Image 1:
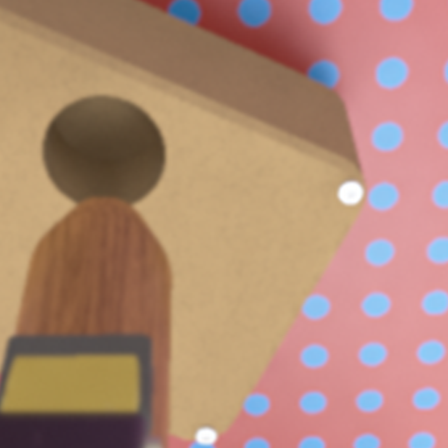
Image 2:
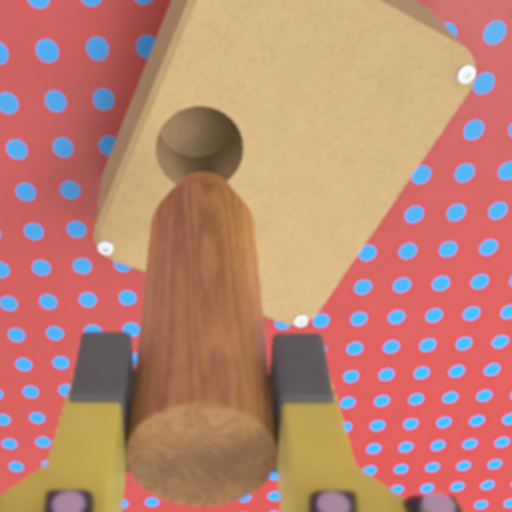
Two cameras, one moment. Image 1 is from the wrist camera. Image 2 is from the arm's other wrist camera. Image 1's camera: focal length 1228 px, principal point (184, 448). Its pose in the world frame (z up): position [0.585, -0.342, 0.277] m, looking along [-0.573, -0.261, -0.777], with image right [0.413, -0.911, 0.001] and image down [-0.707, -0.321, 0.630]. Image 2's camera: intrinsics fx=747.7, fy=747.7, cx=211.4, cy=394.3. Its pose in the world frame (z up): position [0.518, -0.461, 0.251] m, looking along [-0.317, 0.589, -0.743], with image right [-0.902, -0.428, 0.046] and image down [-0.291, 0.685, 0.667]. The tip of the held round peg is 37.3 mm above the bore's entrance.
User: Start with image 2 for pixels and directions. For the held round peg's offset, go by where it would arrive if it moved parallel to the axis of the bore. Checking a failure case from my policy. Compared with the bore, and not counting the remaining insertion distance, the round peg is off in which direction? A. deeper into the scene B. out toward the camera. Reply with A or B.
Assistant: B
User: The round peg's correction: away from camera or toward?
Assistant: Away from the camera.
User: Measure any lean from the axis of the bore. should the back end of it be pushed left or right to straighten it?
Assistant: right
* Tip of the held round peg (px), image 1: (104, 238)
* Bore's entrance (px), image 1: (104, 154)
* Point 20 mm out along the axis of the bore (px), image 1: (99, 198)
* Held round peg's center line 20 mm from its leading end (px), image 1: (99, 289)
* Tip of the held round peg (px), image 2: (202, 201)
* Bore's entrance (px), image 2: (199, 150)
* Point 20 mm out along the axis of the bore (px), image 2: (202, 179)
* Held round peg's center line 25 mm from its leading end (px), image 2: (202, 251)
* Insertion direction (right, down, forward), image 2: [-0.05, -0.67, 0.74]
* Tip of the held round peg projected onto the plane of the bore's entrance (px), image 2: (198, 143)
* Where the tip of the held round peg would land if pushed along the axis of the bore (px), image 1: (113, 152)
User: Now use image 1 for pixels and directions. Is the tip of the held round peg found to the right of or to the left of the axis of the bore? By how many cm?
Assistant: 0.20 cm right
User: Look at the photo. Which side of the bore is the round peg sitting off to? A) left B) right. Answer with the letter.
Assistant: B
